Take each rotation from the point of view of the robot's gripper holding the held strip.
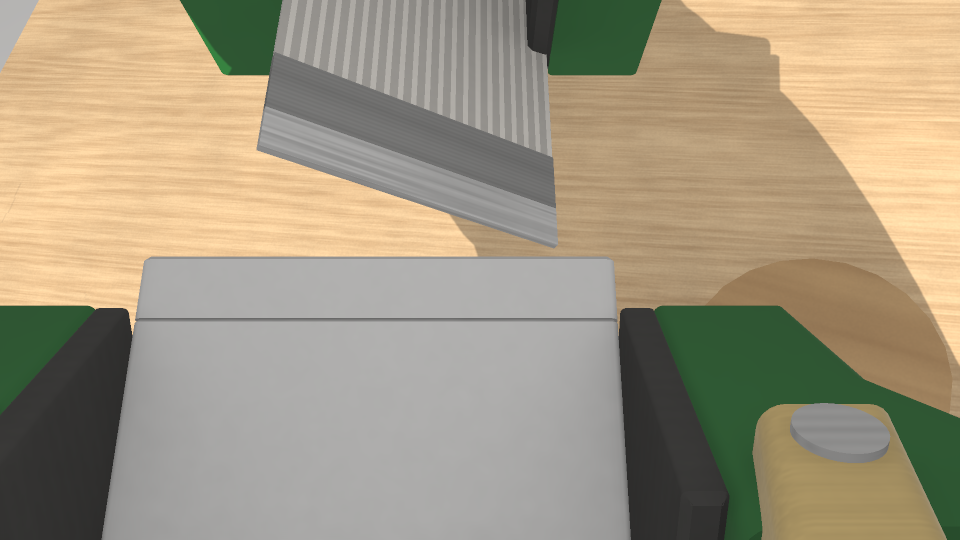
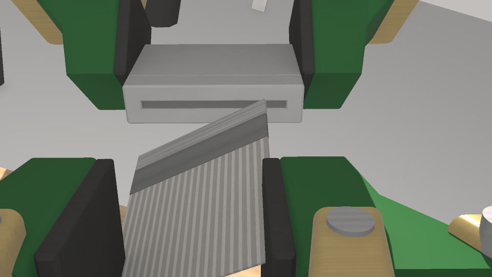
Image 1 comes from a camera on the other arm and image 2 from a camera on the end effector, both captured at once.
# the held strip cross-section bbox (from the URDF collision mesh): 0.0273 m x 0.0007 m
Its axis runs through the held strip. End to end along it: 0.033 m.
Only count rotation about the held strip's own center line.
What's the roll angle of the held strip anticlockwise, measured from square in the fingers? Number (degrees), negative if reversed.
29.4
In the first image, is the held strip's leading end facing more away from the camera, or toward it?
toward
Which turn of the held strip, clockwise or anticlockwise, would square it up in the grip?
clockwise
